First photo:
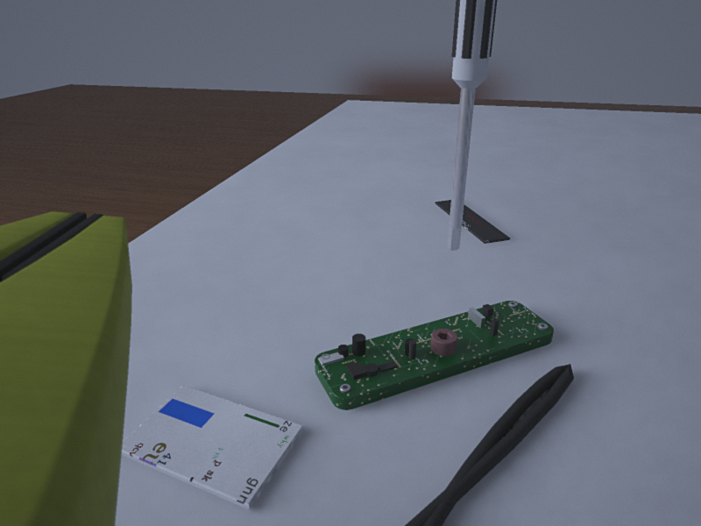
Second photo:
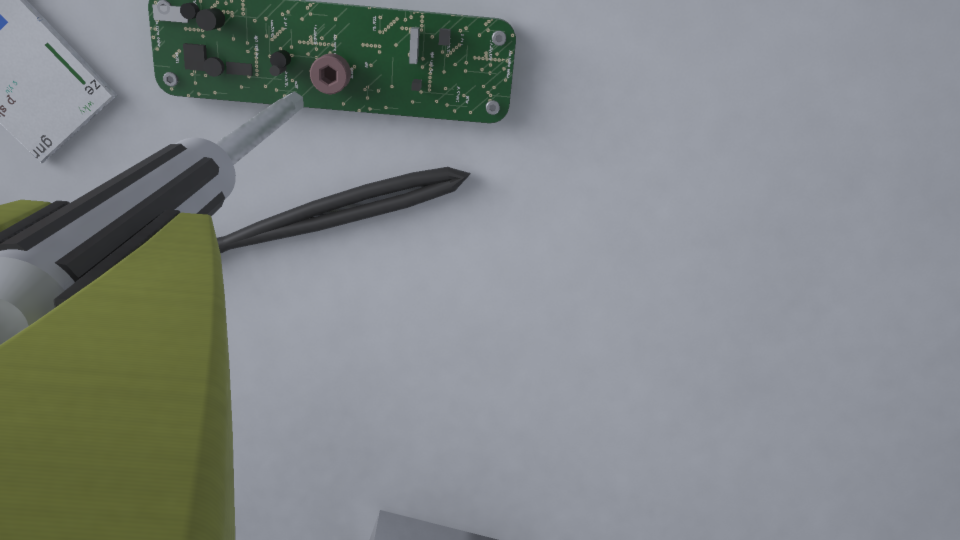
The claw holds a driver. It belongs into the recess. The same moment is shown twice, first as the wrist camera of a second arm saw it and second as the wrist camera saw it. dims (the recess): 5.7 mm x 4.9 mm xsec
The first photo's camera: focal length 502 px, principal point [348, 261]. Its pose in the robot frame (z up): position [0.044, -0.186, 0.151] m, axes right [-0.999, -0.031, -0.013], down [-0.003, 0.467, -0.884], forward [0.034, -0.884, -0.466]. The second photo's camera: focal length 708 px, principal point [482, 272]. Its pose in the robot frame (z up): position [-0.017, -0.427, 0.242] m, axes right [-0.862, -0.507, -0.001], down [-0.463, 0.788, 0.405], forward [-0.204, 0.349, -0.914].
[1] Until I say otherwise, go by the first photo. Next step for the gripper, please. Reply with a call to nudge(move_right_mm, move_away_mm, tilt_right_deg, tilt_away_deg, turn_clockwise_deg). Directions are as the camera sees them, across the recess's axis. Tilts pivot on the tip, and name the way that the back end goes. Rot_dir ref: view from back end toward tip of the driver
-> nudge(-0.2, -0.2, 0, 0, 0)
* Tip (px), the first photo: [453, 248]
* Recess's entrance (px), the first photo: [444, 335]
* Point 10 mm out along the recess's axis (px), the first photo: [446, 317]
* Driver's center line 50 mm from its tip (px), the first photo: [464, 126]
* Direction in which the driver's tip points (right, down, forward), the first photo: [0.01, 0.89, 0.46]
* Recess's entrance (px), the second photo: [328, 75]
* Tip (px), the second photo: [295, 101]
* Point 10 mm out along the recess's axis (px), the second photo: [321, 80]
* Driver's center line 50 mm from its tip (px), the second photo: [232, 148]
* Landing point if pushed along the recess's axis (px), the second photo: [329, 75]
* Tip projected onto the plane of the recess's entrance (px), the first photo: [445, 335]
